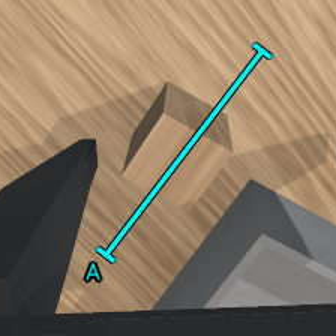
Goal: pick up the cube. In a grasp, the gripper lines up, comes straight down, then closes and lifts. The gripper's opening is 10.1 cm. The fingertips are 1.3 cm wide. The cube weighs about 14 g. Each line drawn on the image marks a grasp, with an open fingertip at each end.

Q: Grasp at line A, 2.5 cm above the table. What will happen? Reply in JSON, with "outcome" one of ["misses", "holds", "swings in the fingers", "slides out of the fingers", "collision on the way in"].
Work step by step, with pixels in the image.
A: Open fingertips: [105, 254] and [262, 51]
Way in: clear.
The fingers overlap it by 0.3 cm from their tips.
Width at the pads: 2.9 cm
Once gripped, the pads press on it head-on.
Weight: about 14 g
Center of mass: [178, 143], 0.1 cm horizontally from the middle of where it's gripped
The pads can hold that.
Answer: {"outcome": "holds"}
